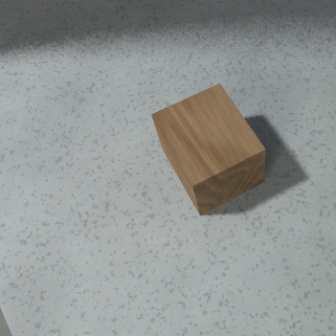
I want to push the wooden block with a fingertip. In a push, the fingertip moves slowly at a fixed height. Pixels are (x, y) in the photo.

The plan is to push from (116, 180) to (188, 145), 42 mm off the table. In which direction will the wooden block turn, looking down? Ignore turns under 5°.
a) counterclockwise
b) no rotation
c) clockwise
b
